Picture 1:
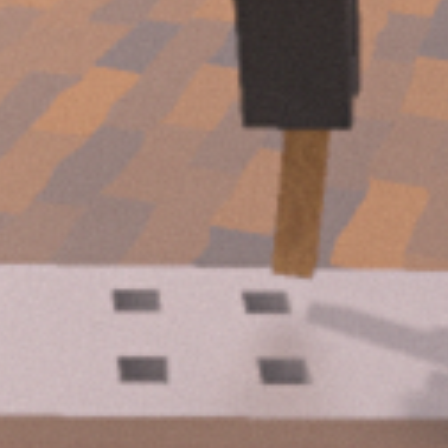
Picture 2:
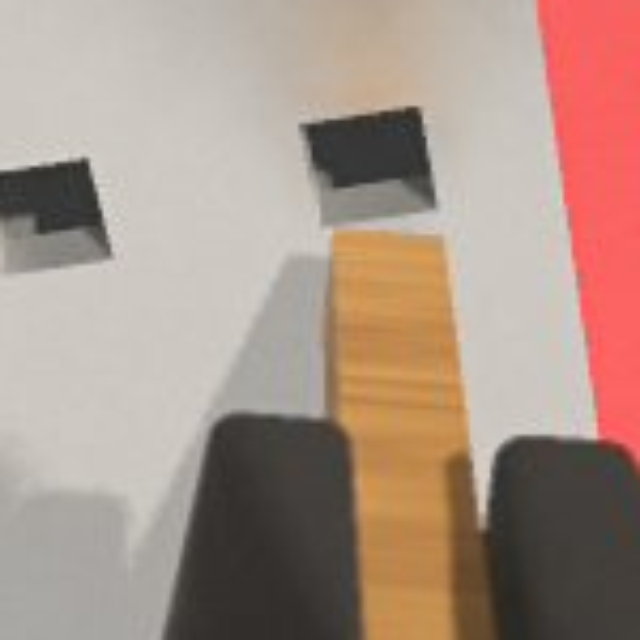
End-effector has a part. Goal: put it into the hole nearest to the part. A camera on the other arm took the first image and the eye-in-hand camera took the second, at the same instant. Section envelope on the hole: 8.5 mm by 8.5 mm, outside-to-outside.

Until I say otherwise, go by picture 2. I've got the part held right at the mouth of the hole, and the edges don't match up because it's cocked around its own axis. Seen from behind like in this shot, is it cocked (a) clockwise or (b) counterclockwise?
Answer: a
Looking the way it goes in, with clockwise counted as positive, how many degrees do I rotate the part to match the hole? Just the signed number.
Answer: -15
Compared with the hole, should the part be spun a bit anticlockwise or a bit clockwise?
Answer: anticlockwise
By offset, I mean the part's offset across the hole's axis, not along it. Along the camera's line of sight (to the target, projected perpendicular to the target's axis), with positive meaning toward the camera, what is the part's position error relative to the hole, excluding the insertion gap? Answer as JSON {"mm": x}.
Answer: {"mm": -4.4}
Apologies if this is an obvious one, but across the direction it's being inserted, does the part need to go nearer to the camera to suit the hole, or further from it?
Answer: nearer
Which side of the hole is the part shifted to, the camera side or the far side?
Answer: The far side, 4.4 mm.
